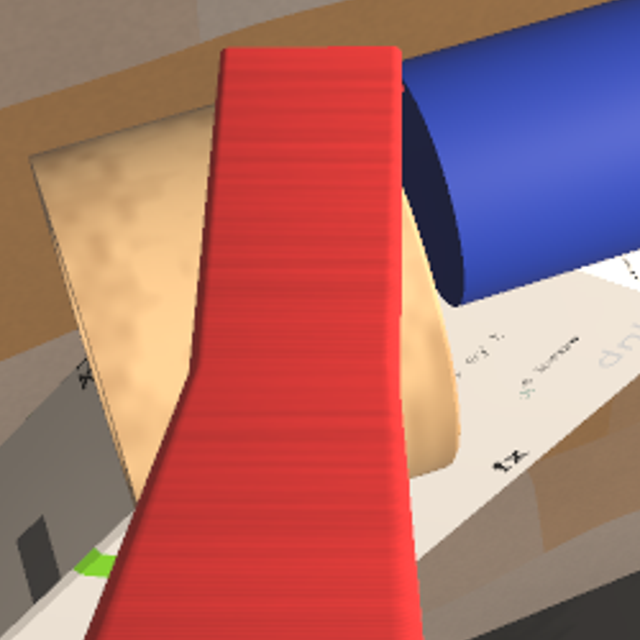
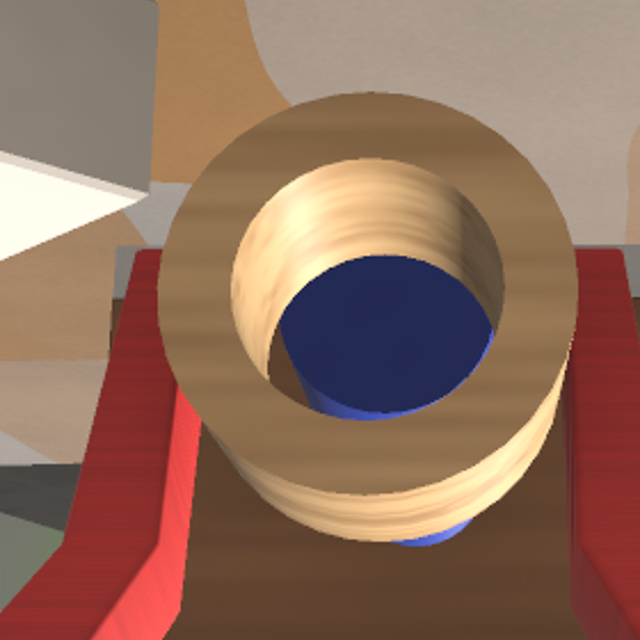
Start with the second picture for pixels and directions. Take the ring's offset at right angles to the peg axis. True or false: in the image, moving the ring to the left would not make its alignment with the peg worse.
False
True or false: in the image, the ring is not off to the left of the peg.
False
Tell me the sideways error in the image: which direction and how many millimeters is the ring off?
Left, 1 mm
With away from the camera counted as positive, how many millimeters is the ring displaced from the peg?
-5 mm
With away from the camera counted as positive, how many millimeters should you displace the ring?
5 mm
